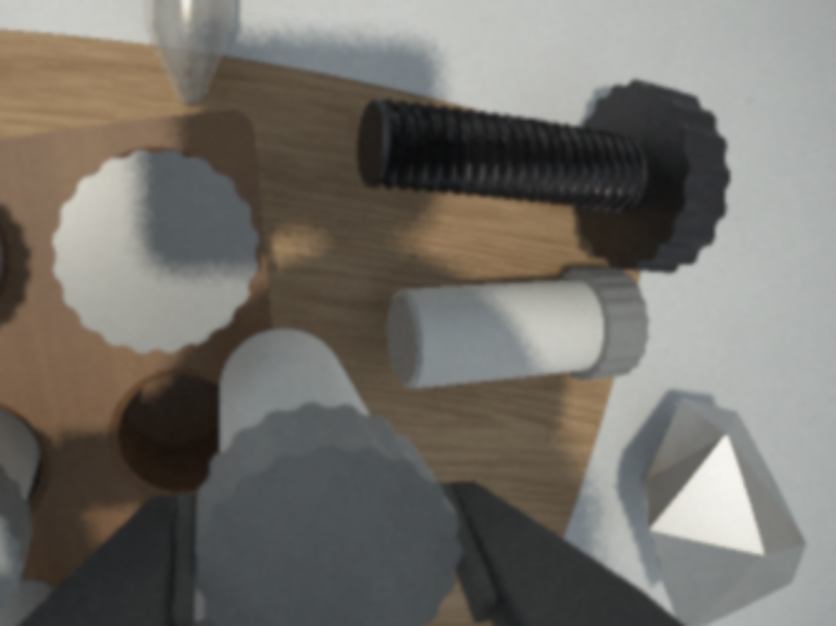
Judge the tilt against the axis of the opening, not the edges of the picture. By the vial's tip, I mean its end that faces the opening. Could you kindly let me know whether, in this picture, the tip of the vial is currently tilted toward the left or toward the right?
The tip is tilted toward the right.
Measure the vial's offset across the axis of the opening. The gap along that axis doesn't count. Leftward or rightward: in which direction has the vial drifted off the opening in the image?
Rightward
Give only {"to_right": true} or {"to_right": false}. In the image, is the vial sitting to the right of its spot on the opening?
{"to_right": true}
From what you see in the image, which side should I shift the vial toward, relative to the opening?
The left
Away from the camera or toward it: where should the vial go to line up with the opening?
Away from it
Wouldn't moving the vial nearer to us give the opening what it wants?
No
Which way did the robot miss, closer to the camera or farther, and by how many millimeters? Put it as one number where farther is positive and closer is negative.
-8.2 mm
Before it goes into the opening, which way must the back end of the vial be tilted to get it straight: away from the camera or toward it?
The back end must be tilted 3° away from the camera.
